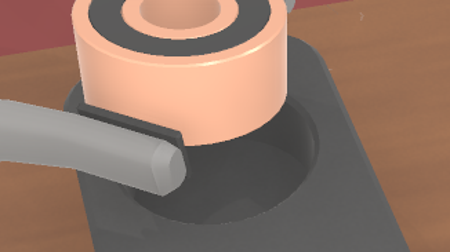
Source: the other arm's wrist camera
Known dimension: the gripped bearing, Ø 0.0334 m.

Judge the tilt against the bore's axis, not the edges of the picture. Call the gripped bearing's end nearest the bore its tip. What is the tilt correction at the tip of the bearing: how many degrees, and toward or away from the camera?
8° away from the camera
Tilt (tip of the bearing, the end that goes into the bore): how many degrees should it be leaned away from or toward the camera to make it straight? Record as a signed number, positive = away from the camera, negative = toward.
8°
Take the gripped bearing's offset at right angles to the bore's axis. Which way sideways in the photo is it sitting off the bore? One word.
left
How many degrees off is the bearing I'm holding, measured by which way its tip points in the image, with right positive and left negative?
-5°
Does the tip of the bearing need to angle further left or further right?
Further right
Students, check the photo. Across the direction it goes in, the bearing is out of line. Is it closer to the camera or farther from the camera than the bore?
Farther
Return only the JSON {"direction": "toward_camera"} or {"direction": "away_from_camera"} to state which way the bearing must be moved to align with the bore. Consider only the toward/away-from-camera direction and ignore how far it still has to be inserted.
{"direction": "toward_camera"}
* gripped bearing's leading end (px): (186, 87)
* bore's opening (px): (215, 147)
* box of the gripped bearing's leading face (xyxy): [83, 35, 286, 145]
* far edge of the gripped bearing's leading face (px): (176, 35)
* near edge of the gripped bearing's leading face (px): (197, 145)
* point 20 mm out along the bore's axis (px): (199, 54)
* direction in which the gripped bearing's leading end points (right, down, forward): [-0.05, 0.69, 0.73]
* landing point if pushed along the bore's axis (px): (196, 137)
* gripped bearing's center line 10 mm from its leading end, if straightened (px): (177, 37)
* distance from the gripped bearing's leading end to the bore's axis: 4.3 mm
